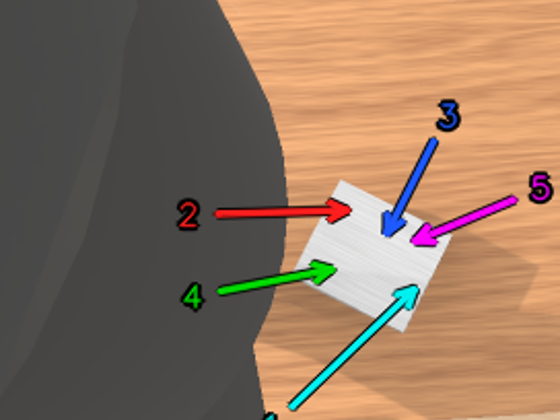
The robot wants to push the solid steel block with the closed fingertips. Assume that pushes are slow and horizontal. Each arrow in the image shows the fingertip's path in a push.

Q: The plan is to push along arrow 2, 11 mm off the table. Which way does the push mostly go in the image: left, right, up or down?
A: right

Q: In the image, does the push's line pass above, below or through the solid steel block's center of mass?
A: Above it

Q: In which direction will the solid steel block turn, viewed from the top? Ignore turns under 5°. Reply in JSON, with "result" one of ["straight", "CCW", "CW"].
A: {"result": "CW"}
